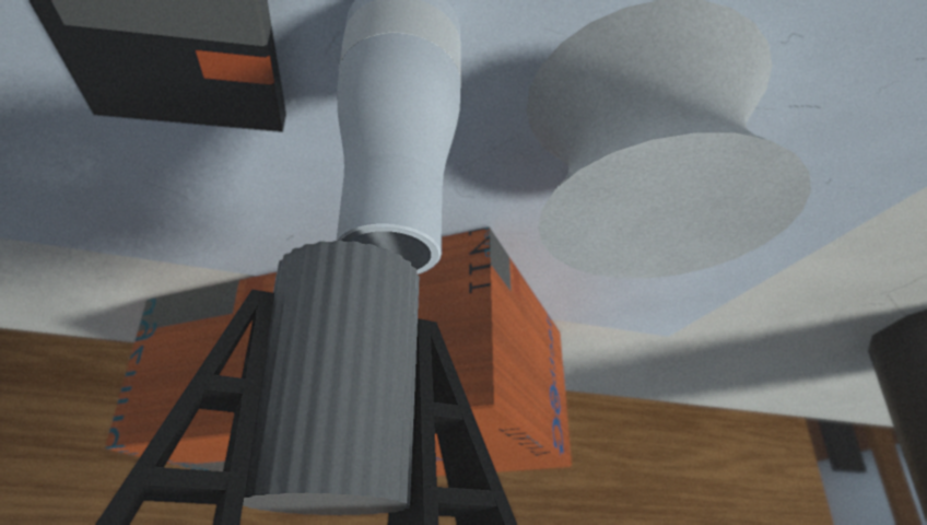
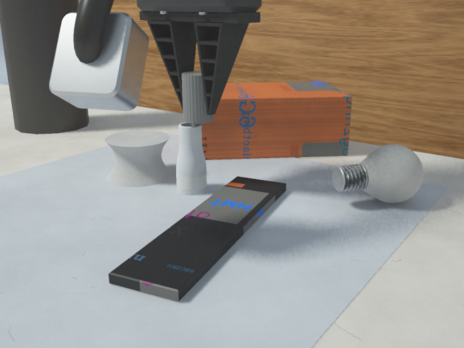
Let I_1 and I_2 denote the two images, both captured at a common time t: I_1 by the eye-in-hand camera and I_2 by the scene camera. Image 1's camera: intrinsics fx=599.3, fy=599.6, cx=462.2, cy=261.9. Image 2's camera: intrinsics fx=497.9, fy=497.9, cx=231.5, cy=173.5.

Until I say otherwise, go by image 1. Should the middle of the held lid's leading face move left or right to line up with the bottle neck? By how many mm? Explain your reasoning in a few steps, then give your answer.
Leading end at [349, 276], bottle neck at [388, 253]
Gap along the axis ≈ 3.1 mm
Pushed straight on, it lands at [351, 258]
Its miss has a component of 36.6 px left
Scale that way ≈ 6.87 px/mm
Offset = 36.6 / 6.87 = 5.3 mm
=> Right, 5.3 mm
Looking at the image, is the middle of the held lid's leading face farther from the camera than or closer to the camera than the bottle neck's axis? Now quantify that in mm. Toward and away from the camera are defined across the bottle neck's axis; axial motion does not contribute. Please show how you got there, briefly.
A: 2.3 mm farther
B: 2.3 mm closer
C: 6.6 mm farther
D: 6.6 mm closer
Image 1: leading end at [349, 276], bottle neck at [388, 253]
Image 2: leading end at [198, 120], bottle neck at [190, 124]
Let g be the gap along the axis, d the offset away from image 1's camera, and s the offset to the right in image 1
s ≈ -5.3 mm
In image 1 it looks 3.7 mm out along the axis: 0.87 g + 0.49 d + 0.02 s = 3.7
In image 2 it looks 5.7 mm across the axis (right is positive): 0.52 d - 0.85 s = 5.7
Solving: g = 3.1 mm, d = 2.3 mm
=> A
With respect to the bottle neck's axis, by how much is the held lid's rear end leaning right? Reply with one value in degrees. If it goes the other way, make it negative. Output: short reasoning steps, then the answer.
Leading end at [349, 276]
30 mm back along its center line: [326, 495]
If it were straight, that would be at [326, 495]
The difference has a component of 0.0 px left
At about 8.4 px/mm, that's 0.0 / 8.4 = 0.0 mm
Its rear end leans asin(0.0 / 30) = 0° that way
=> 0
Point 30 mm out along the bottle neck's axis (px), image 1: [373, 467]
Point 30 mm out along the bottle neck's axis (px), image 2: [188, 79]
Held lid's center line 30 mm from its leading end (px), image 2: [197, 75]
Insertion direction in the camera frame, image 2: [0.00, 0.94, 0.33]
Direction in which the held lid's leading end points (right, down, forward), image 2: [0.00, 0.94, 0.33]
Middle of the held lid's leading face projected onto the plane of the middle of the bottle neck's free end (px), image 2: [198, 124]
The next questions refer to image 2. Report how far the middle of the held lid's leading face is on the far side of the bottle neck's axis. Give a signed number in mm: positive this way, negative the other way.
-0.9
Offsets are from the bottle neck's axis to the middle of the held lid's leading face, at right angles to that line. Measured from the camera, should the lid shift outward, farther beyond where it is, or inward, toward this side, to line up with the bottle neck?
Outward
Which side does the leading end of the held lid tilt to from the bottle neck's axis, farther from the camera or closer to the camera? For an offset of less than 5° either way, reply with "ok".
ok
